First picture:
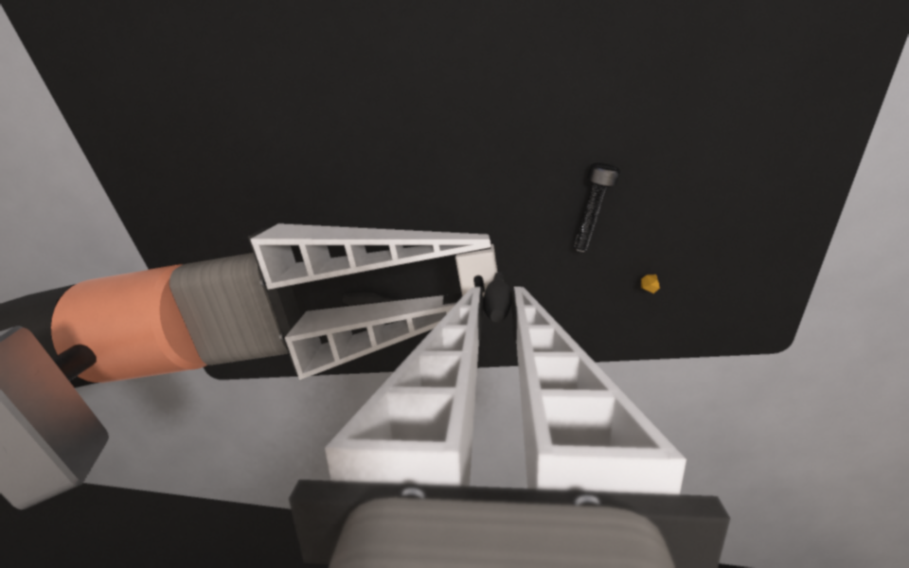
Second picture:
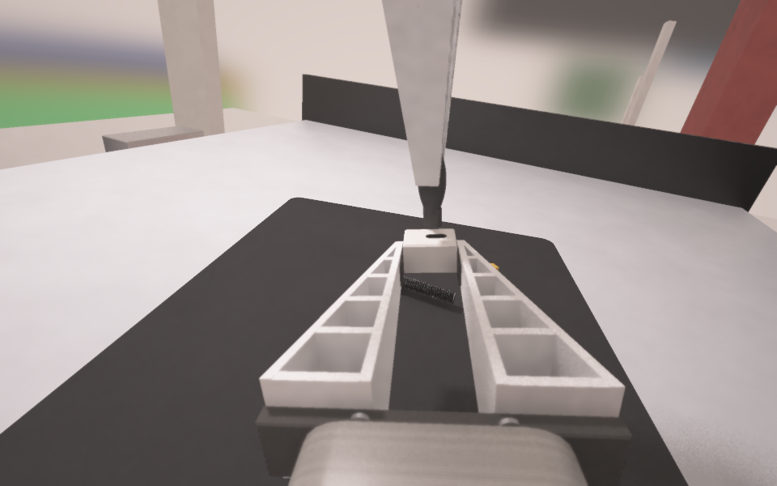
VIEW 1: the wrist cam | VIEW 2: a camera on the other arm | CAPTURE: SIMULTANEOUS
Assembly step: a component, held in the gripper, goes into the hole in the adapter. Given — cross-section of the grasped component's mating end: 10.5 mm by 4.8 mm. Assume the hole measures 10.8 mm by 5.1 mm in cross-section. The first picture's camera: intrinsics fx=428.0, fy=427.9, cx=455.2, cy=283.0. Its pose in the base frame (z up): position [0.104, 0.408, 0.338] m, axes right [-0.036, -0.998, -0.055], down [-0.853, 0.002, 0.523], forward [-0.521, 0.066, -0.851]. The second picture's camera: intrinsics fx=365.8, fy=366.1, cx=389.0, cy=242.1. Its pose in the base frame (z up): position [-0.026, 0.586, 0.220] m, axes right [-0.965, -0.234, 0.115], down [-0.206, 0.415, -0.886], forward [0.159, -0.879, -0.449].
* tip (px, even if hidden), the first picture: [497, 280]
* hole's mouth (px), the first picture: [479, 284]
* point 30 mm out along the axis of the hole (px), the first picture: [476, 307]
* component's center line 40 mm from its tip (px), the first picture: [497, 312]
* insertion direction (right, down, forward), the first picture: [0.09, -0.36, 0.93]
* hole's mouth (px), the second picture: [436, 236]
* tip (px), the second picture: [432, 225]
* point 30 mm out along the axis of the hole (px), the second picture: [435, 180]
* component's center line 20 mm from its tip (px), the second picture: [432, 189]
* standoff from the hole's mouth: 2 mm
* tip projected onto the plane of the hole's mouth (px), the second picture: [432, 228]
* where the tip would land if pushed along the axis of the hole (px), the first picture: [497, 279]

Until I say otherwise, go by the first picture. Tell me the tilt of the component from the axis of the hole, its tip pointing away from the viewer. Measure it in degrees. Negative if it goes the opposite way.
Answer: 0

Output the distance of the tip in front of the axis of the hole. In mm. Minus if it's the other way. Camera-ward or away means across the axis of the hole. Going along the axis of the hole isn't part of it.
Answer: 4

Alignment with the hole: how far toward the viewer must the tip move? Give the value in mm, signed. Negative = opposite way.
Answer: -4

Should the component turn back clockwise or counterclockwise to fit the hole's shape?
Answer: counterclockwise

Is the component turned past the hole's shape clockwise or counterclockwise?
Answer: clockwise

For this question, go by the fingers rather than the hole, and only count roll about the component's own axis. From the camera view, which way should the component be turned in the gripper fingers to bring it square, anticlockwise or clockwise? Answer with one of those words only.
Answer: anticlockwise

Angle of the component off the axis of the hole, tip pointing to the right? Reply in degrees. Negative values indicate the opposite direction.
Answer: 0

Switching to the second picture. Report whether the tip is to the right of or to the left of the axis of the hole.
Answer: left

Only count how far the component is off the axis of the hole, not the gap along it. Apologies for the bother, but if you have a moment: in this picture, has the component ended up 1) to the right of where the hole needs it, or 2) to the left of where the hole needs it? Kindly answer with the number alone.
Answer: 2

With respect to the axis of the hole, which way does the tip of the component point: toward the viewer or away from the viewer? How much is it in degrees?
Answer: 0 degrees

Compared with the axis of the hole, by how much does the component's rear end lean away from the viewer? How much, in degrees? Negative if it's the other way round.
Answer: 0
